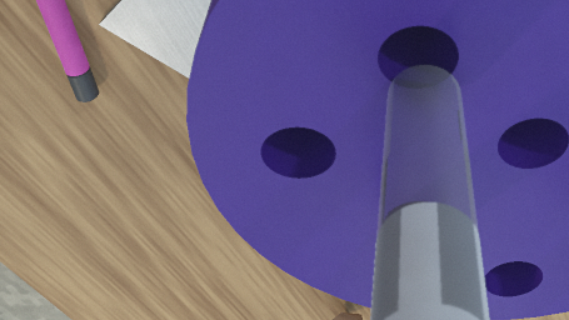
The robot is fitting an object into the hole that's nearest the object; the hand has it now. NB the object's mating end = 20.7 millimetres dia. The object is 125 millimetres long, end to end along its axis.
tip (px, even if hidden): (424, 96)
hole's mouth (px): (418, 58)
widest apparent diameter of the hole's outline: 81 px
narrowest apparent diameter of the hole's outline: 62 px
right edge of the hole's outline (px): (458, 54)
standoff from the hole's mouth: 3 mm
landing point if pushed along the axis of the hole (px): (423, 87)
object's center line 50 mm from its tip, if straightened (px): (437, 247)
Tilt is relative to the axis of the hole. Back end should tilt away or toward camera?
away
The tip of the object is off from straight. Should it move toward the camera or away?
toward
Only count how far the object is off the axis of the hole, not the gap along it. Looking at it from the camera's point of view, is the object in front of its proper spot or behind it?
behind
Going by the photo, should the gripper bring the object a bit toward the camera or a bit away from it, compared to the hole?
A bit toward the camera, 11 mm.
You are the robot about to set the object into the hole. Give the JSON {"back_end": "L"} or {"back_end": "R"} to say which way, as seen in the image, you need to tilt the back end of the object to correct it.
{"back_end": "R"}
